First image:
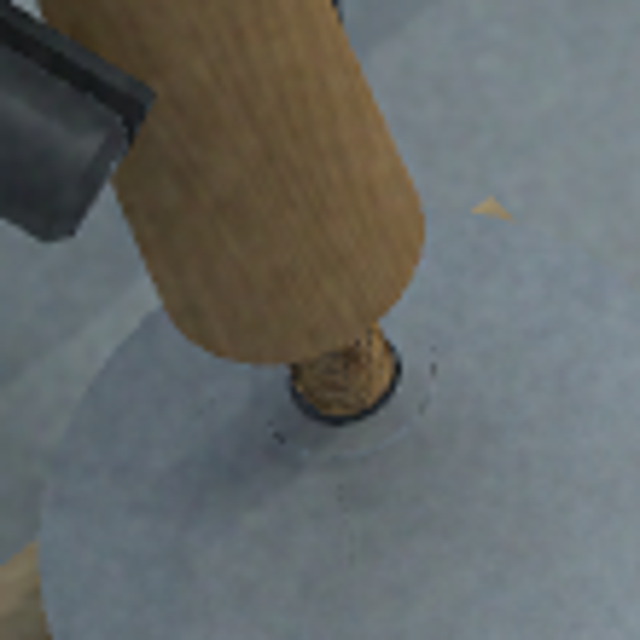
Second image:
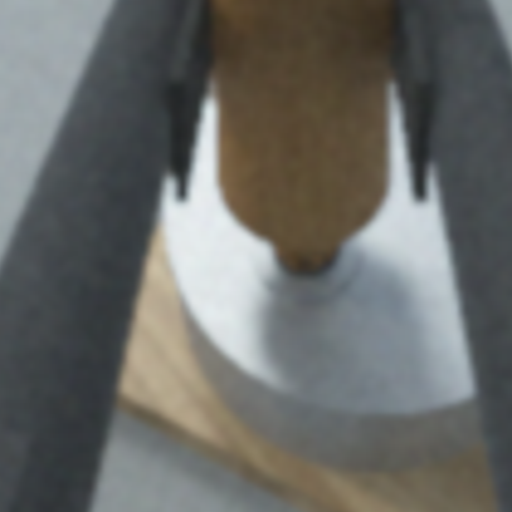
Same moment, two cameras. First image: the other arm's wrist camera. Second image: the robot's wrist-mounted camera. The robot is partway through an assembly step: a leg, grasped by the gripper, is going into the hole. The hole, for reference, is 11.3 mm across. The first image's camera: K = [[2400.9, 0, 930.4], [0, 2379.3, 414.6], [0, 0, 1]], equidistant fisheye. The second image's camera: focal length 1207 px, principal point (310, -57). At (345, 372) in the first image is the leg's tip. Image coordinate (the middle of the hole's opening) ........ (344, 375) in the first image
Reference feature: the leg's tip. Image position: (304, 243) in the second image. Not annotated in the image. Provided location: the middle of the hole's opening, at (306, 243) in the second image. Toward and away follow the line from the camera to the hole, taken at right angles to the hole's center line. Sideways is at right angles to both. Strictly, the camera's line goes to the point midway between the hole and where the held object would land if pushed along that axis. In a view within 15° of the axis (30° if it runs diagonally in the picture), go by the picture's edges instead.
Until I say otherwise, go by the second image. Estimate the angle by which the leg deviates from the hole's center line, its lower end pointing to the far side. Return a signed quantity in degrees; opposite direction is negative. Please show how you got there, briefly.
Lower end at (304, 243)
50 mm back along its center line: (302, 55)
If it were straight, that would be at (303, 55)
The difference has a component of 0.5 px to the far side
At about 6.79 px/mm, that's 0.5 / 6.79 = 0.1 mm
Its rear end leans asin(0.1 / 50) = 0° that way
So: 0
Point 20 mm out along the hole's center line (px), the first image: (293, 264)
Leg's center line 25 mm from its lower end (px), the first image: (281, 231)
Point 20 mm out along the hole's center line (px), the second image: (305, 179)
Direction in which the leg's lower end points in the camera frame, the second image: [0.00, 0.64, 0.76]
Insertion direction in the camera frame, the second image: [0.00, 0.64, 0.77]
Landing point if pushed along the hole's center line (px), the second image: (304, 243)
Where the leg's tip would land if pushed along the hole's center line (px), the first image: (346, 373)
